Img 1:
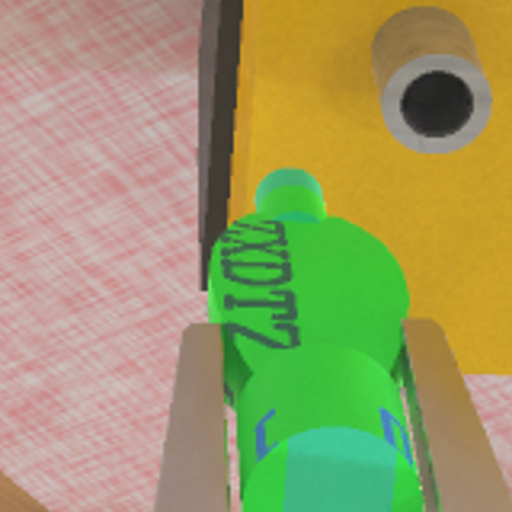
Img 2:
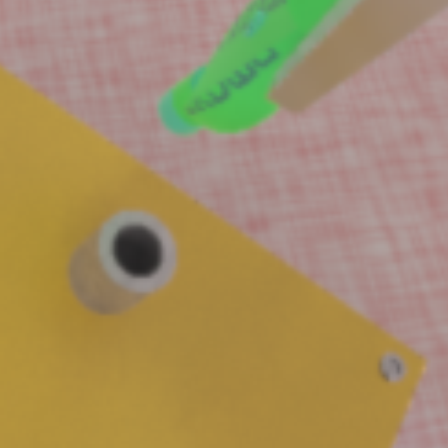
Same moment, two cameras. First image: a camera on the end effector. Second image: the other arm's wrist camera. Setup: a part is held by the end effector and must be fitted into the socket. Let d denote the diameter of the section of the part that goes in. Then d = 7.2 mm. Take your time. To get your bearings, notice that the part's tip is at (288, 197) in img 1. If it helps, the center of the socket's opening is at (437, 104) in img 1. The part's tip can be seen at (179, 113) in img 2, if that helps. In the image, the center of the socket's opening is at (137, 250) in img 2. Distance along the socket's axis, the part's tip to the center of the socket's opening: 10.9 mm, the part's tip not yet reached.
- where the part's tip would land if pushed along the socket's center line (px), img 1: (283, 148)
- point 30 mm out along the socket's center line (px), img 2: (224, 184)
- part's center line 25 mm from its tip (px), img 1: (305, 315)
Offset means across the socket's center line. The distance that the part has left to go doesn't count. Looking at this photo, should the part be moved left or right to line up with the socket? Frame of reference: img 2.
It should be moved left.
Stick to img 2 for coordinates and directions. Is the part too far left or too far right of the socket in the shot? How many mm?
Right, 2.6 mm
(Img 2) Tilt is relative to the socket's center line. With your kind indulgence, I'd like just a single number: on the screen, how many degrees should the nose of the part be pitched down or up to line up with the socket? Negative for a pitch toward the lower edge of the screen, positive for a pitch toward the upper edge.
-2°
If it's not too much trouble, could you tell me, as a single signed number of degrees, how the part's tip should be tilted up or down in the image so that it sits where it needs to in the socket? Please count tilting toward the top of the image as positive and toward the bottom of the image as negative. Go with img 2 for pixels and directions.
-2°
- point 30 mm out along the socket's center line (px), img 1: (477, 246)
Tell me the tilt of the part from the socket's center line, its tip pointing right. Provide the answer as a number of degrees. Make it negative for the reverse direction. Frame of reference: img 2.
-3
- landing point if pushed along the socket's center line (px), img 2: (150, 139)
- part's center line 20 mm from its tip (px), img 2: (246, 65)
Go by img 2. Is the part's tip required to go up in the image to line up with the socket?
no
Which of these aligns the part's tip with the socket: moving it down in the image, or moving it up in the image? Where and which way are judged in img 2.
down
